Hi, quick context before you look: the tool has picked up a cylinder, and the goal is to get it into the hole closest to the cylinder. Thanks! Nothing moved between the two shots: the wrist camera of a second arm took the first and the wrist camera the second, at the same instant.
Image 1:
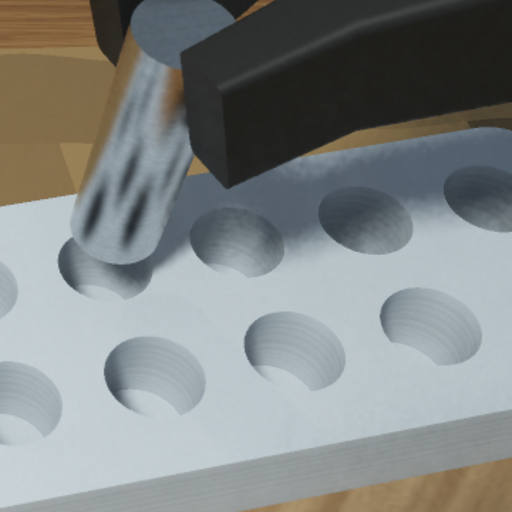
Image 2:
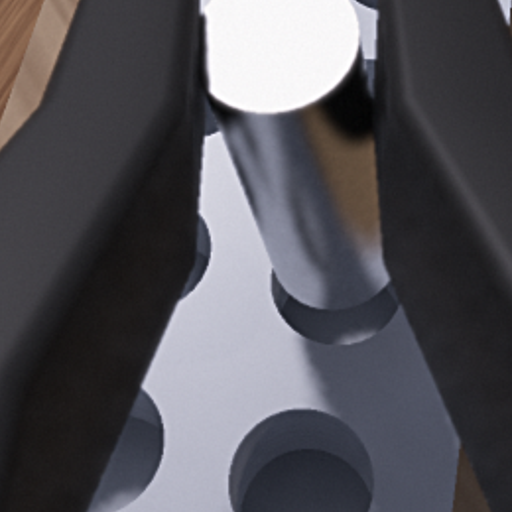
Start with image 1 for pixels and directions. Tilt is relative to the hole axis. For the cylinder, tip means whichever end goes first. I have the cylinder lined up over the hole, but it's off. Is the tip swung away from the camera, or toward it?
Away from the camera.
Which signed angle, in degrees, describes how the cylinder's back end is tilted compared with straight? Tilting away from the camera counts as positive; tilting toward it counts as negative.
-4.0°
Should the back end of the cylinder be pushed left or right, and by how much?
Left, 3.5°
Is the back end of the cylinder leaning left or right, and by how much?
Right, 3.5°
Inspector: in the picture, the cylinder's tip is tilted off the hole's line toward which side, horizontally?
Left
